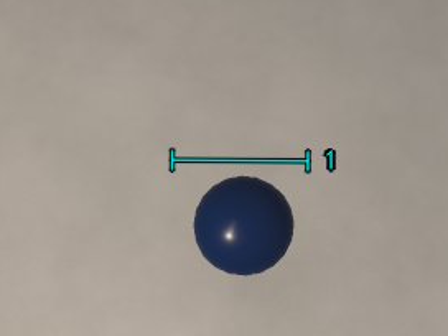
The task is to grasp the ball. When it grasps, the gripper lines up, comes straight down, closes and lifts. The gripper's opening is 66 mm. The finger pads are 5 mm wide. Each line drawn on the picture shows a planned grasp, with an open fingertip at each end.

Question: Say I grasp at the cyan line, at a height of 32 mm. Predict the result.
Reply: The fingers miss it, and close on air.
